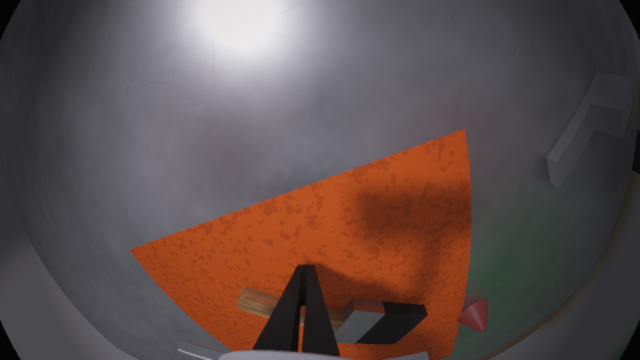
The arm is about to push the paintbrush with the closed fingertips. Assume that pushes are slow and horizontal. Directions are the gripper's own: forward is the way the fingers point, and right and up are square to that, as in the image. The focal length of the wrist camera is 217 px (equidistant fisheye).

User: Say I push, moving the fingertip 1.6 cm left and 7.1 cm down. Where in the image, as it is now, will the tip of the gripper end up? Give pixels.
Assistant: (291, 323)

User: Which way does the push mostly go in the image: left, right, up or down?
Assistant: down

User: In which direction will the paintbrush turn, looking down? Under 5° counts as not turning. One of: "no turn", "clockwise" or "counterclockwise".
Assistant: counterclockwise
